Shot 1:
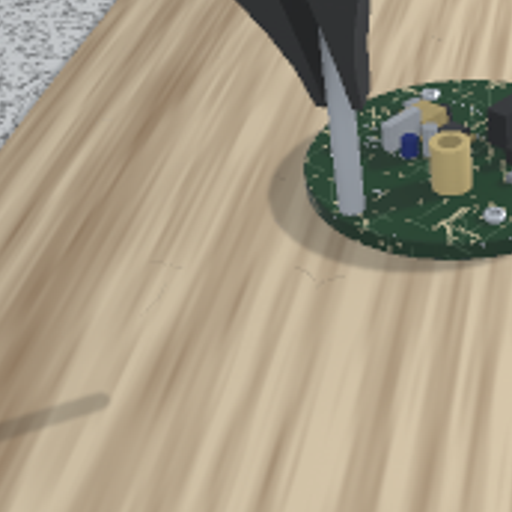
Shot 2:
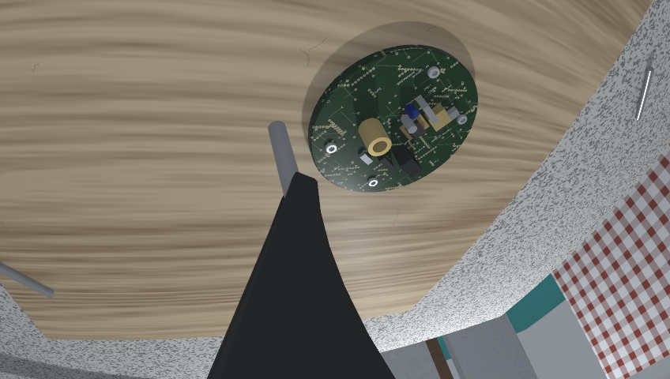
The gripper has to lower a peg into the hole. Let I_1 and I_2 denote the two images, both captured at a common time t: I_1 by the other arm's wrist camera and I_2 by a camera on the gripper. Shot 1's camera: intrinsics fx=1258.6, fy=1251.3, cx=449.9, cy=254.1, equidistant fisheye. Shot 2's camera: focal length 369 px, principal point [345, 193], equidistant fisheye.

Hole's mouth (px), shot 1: [449, 141]
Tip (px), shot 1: [351, 208]
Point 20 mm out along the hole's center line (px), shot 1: [444, 58]
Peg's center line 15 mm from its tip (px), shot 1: [344, 137]
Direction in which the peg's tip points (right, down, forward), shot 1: [0.05, 0.81, 0.58]
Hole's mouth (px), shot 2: [379, 146]
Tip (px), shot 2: [276, 127]
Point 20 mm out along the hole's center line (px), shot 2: [401, 188]
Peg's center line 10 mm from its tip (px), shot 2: [283, 152]
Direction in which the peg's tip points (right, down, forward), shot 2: [-0.29, -0.74, 0.61]
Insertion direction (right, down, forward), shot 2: [-0.29, -0.74, 0.61]
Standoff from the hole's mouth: 10.1 mm
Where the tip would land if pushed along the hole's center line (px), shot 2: [271, 106]
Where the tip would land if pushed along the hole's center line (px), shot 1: [356, 252]

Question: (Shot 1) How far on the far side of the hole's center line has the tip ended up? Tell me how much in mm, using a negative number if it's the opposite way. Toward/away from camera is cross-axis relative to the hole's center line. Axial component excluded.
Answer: -38.1

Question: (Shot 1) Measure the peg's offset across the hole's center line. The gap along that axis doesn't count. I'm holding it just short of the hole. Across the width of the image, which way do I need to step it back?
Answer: To the right.

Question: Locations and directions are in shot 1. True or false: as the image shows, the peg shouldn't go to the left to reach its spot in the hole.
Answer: True
